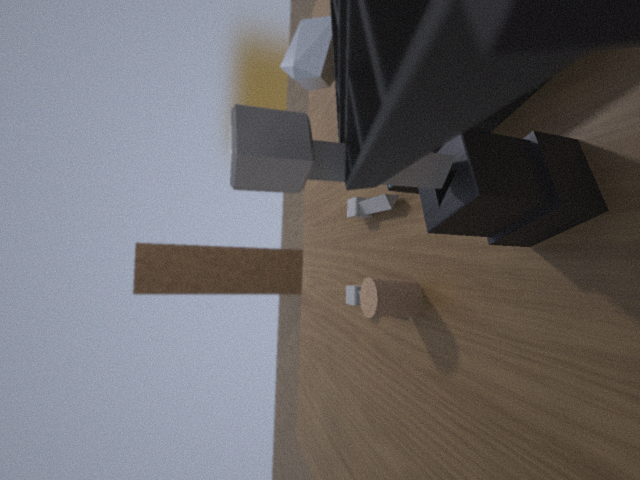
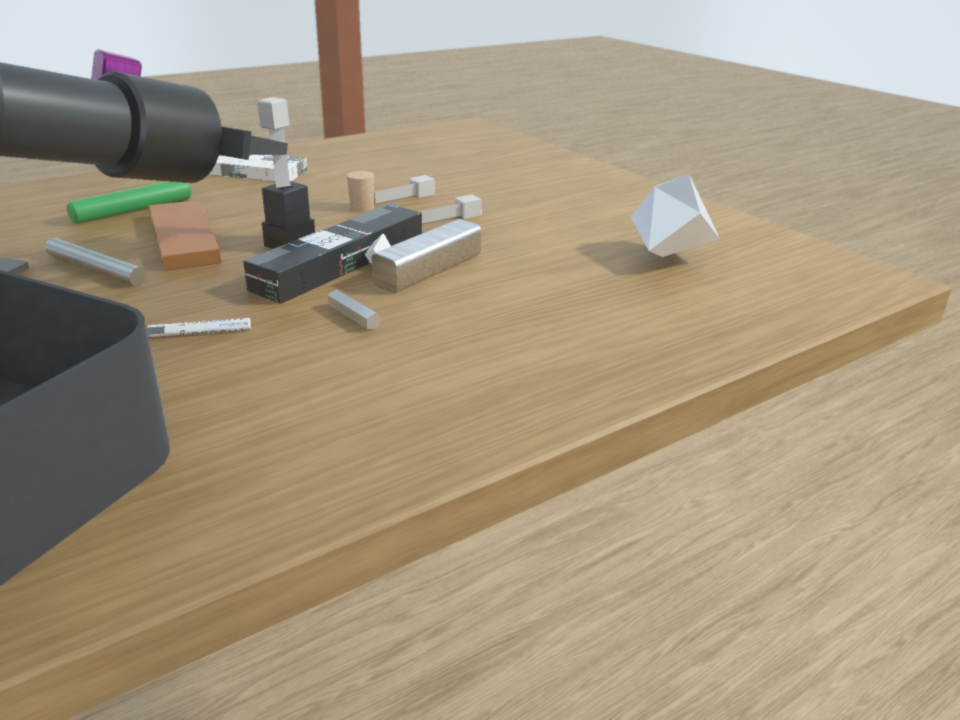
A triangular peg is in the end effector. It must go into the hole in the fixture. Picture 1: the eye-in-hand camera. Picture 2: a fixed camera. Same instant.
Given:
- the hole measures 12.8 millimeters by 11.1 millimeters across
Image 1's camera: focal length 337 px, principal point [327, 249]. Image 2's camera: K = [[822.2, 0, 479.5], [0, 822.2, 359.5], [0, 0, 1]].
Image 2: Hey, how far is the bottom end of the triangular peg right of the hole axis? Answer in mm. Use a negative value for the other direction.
-1.6
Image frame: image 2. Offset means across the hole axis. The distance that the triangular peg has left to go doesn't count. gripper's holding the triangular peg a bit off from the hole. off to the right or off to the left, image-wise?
to the left
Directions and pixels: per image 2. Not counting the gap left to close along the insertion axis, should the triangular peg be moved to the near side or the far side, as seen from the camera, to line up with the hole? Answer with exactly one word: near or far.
far
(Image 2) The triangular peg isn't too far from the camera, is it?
No, it isn't.
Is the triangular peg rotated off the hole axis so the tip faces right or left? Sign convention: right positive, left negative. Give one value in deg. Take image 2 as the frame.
1
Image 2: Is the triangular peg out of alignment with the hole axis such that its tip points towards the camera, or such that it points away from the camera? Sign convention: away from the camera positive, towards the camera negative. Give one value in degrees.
-2
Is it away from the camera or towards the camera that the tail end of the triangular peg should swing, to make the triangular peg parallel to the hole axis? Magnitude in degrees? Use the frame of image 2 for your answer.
towards, 2°
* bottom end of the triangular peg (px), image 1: [443, 168]
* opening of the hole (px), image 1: [442, 183]
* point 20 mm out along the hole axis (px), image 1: [383, 176]
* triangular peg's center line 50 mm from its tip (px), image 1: [274, 152]
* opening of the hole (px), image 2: [284, 186]
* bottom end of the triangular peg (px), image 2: [282, 185]
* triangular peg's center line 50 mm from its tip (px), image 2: [273, 115]
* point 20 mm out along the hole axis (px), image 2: [281, 159]
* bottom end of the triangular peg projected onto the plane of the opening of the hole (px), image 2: [282, 188]
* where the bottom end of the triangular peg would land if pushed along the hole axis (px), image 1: [449, 168]
